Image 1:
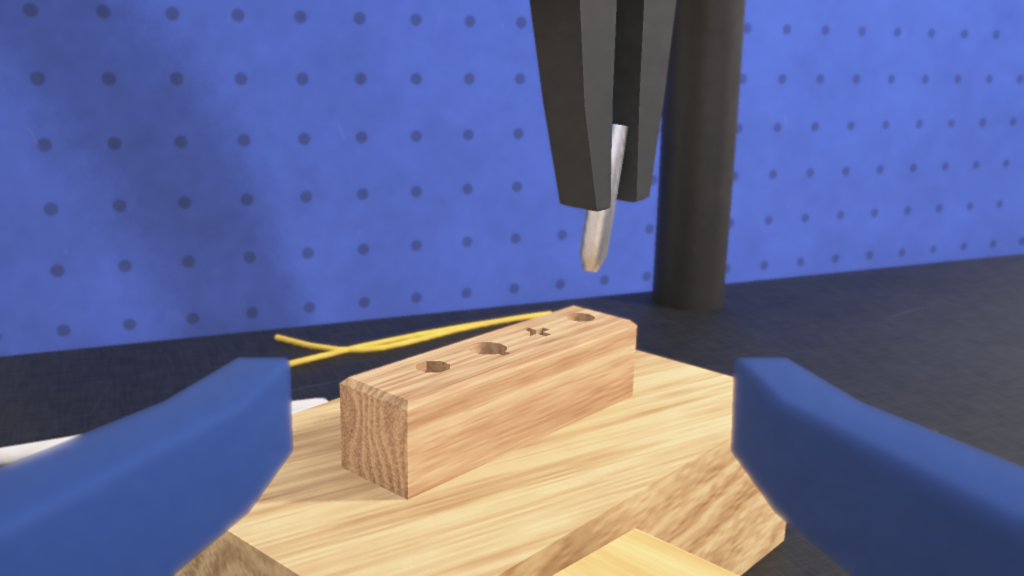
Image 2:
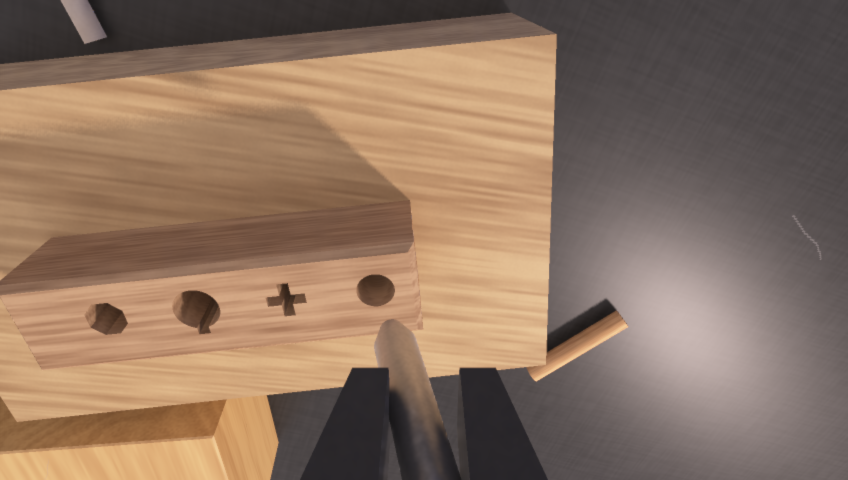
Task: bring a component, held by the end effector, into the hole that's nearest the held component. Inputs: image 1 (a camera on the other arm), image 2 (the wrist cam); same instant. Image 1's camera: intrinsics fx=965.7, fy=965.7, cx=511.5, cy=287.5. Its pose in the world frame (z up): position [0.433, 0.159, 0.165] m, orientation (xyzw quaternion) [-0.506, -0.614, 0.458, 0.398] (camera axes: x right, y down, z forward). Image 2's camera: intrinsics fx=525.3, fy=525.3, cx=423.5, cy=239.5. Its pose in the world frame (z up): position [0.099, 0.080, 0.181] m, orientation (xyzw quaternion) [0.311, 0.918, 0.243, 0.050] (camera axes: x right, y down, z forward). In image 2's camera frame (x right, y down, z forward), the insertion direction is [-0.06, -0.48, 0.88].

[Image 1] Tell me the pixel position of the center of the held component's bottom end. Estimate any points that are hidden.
(590, 270)

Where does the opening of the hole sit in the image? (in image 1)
(580, 317)

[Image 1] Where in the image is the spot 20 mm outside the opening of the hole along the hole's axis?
(583, 254)

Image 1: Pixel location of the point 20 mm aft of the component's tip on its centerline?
(600, 206)

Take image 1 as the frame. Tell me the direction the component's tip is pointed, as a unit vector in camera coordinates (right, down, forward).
[-0.15, 0.98, 0.16]

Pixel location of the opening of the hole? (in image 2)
(375, 290)

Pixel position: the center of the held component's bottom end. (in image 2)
(391, 328)

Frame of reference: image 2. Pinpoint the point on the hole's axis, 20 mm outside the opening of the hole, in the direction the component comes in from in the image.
(373, 345)

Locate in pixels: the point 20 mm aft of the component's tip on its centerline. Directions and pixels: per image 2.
(409, 396)

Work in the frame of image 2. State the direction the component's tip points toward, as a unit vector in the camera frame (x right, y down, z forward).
[-0.22, -0.48, 0.85]

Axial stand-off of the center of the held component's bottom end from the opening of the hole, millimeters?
14.5 mm

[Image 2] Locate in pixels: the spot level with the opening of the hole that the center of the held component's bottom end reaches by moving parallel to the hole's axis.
(390, 290)

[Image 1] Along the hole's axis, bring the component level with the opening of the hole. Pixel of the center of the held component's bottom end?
(588, 315)

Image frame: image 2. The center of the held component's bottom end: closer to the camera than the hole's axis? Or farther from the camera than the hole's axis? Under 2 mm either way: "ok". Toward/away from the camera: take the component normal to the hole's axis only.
ok

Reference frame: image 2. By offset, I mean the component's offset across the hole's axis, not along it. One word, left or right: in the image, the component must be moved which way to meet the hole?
left

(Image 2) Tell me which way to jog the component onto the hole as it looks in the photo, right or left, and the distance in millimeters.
Left, 3.6 millimeters

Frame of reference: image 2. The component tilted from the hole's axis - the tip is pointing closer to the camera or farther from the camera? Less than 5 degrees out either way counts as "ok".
ok

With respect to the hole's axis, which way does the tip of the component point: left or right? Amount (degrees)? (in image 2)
9 degrees left

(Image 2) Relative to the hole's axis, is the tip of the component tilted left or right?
Left
